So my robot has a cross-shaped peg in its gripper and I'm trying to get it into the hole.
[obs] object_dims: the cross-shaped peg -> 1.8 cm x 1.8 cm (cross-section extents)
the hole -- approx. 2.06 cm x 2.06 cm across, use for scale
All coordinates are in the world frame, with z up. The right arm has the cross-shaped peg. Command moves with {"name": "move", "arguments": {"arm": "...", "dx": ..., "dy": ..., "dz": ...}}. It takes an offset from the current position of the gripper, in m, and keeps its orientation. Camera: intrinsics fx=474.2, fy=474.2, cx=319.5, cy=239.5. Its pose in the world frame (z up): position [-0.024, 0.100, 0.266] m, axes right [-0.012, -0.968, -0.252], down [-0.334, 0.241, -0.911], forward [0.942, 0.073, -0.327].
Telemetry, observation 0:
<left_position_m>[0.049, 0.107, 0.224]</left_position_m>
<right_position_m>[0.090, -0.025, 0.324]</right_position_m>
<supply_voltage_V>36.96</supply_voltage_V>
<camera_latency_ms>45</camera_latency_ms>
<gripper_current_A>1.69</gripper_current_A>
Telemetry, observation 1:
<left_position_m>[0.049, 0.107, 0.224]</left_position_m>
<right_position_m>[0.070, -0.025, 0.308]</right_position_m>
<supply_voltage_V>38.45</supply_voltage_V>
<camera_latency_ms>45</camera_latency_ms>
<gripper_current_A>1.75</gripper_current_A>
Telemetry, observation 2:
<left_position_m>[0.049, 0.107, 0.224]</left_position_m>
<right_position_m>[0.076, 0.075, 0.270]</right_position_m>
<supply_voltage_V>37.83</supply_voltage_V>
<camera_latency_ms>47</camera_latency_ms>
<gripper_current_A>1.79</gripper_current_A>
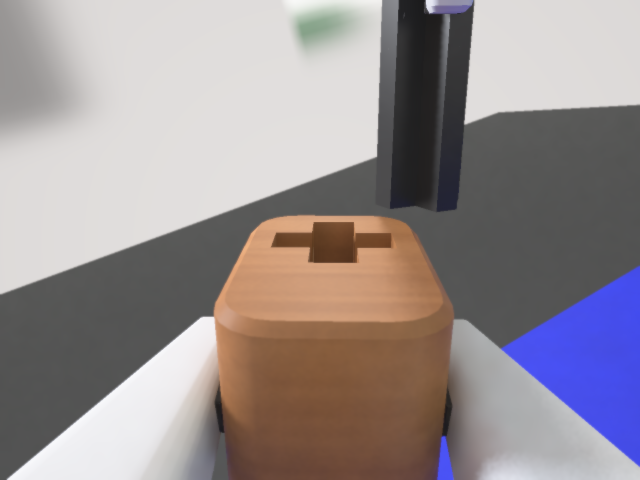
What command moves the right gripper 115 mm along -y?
{"name": "move", "arguments": {"arm": "right", "dx": 0.000, "dy": -0.115, "dz": 0.000}}
